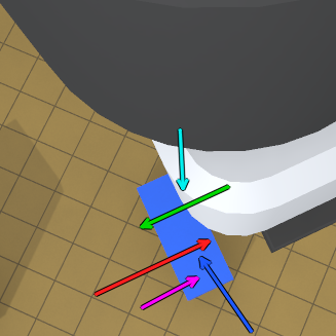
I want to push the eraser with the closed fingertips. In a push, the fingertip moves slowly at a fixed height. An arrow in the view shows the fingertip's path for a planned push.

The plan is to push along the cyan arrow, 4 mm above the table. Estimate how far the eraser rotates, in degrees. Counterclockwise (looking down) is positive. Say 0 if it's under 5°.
0
